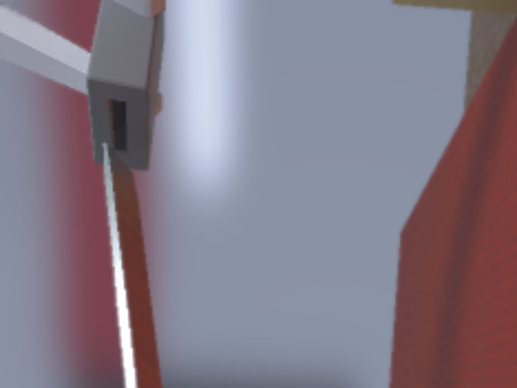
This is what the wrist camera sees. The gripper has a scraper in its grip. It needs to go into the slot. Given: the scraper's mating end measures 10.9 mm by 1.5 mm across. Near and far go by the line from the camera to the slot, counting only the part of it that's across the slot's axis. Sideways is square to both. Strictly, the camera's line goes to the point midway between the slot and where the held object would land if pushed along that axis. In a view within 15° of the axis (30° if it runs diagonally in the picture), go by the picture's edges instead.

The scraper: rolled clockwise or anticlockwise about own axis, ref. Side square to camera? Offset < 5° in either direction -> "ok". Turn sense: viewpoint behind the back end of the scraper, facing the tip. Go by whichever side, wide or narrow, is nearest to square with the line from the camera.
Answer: Anticlockwise

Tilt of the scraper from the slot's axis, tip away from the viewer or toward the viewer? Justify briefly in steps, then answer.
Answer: If it were straight, the scraper would be seen about 43° from end-on
It's seen about 50° from end-on
Its back end leans 50 - 43 = 7° away from the viewer, so its tip points toward the viewer
Answer: Toward

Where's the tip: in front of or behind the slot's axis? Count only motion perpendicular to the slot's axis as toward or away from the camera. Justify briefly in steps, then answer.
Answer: Tip at (118, 158), slot at (119, 128)
Gap along the axis ≈ 3.8 mm
Pushed straight in, it lands at (120, 146)
Its miss has a component of 16.9 px away from the viewer
Scale that way ≈ 3.84 px/mm
Offset = 16.9 / 3.84 = 4.4 mm
Answer: Behind

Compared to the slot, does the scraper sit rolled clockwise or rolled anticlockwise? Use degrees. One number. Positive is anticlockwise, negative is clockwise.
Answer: 28

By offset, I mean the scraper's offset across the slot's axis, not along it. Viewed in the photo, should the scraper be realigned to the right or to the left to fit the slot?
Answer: Left

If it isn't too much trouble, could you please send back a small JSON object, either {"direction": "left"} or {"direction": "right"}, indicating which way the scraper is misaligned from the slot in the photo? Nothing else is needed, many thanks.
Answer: {"direction": "right"}
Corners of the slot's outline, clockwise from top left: (111, 101), (125, 104), (127, 153), (114, 151)
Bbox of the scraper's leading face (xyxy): [103, 142, 133, 174]
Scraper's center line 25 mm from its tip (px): (130, 262)
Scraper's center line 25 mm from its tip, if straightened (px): (104, 250)
